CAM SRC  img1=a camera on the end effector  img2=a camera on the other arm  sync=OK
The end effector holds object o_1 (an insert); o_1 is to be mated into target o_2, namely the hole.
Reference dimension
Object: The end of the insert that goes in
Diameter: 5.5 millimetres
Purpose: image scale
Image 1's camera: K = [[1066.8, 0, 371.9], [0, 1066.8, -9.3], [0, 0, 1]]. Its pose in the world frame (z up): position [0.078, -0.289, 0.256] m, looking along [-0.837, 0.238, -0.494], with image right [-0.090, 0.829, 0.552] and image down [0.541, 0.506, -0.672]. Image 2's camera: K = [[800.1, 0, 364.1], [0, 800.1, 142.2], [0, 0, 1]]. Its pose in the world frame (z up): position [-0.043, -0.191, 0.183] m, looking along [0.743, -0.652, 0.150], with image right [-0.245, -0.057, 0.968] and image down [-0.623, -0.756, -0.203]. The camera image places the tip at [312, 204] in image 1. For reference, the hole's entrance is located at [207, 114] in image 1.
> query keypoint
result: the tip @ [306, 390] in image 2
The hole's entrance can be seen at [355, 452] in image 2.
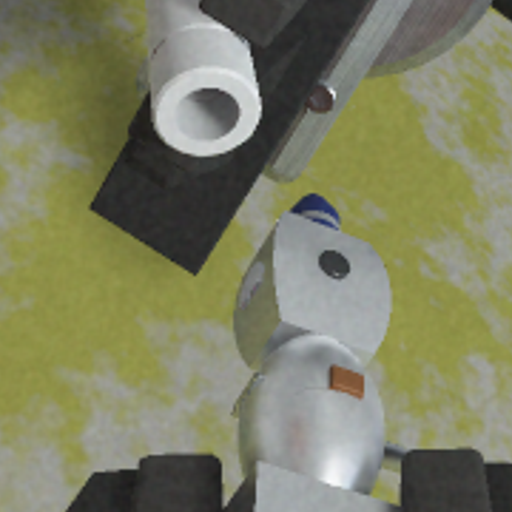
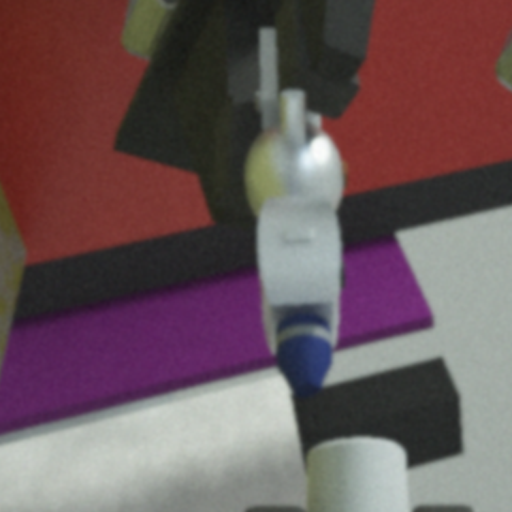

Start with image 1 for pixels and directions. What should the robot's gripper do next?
Tilt the insert's tail end 9° right and 2° away from the camera, pivoting on its tip. Move the insert 8.4 mm left and 12.2 mm towards the camera. Then guide it straight in.
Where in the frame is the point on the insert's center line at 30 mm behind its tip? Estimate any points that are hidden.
[311, 455]
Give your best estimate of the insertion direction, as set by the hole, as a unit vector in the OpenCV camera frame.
[-0.21, -0.48, 0.85]
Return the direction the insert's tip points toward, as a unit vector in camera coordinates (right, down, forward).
[-0.05, -0.47, 0.88]
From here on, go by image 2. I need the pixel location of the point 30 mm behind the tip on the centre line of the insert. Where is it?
[293, 163]
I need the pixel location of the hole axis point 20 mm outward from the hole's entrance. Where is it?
[350, 283]
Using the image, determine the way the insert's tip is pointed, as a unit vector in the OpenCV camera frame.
[0.10, 0.69, -0.71]
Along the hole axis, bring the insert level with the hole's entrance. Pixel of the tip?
[306, 409]
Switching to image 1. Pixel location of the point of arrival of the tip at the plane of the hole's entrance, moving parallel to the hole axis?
[309, 192]
